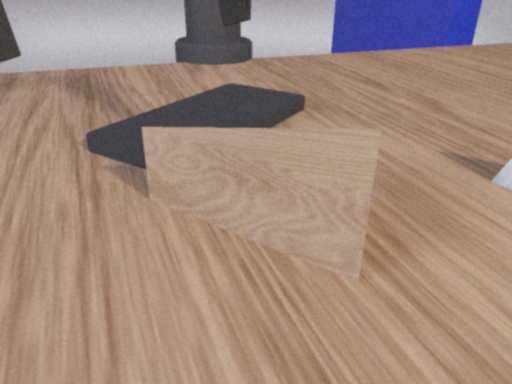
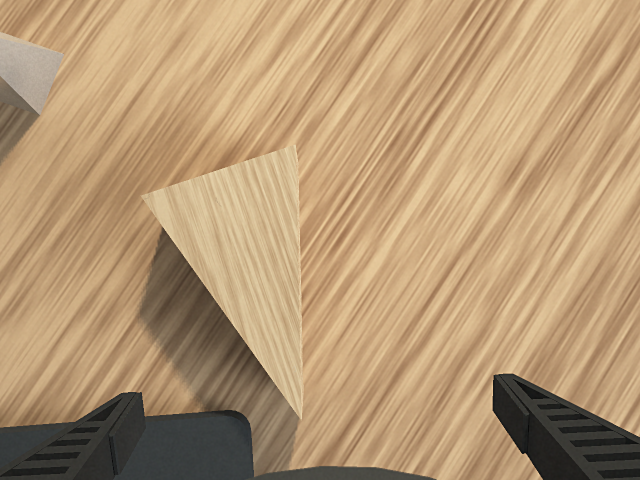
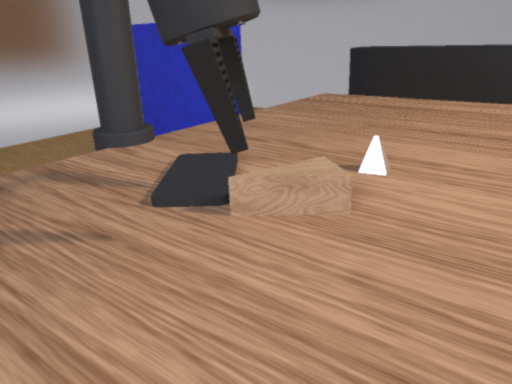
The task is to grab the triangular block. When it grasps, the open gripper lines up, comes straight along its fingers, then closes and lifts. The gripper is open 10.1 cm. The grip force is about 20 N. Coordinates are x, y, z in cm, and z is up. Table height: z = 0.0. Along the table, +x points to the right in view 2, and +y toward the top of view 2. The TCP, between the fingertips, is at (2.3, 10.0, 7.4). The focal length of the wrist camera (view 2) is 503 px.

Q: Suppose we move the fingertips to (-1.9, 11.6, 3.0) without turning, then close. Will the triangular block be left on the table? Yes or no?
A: No

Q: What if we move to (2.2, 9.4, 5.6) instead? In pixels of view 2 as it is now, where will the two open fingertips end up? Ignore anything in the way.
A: (161, 413) and (472, 397)

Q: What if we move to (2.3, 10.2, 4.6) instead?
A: (171, 384) and (464, 369)

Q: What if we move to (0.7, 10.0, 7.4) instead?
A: (87, 410) and (437, 392)

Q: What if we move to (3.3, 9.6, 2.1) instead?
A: (216, 382) and (471, 369)
